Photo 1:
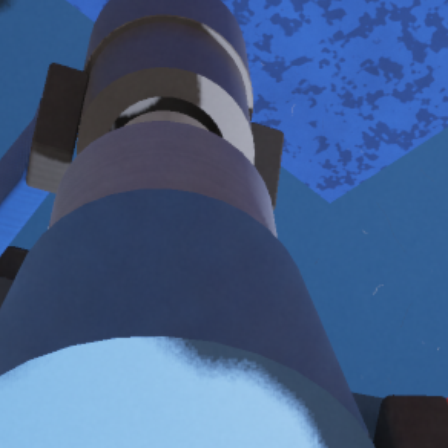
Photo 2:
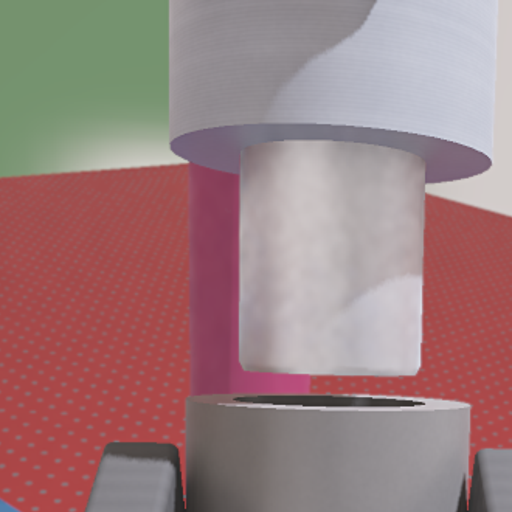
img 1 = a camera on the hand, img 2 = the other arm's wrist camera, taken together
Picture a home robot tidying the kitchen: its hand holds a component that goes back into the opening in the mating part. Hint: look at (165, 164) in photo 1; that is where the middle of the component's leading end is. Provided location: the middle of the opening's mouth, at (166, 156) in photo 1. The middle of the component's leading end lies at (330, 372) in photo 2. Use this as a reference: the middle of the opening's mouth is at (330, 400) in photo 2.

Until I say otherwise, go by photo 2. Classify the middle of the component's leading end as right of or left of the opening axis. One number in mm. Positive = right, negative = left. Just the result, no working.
0.0

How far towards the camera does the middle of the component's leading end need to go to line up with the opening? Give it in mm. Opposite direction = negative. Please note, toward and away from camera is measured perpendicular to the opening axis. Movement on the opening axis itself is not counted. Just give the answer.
-0.1
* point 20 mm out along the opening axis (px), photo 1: (165, 199)
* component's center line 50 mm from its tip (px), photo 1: (163, 291)
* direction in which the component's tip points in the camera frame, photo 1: [-0.07, -0.65, 0.76]
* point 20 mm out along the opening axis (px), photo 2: (332, 248)
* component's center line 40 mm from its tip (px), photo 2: (335, 58)
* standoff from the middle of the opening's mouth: 3.8 mm
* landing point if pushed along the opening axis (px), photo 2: (330, 400)
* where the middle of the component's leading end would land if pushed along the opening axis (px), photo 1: (166, 156)
